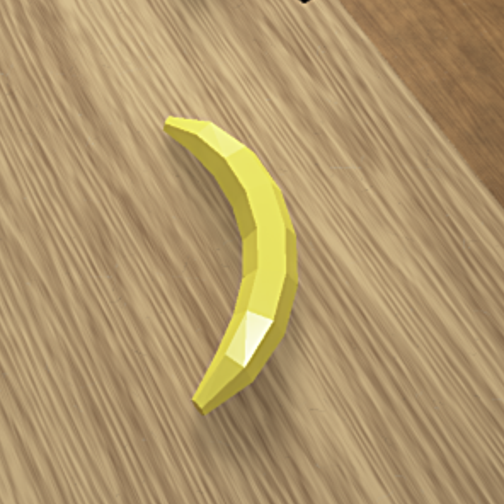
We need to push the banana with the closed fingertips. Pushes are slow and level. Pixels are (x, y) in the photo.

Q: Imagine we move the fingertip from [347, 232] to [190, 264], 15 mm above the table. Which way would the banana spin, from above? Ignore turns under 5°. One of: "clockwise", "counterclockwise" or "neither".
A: clockwise
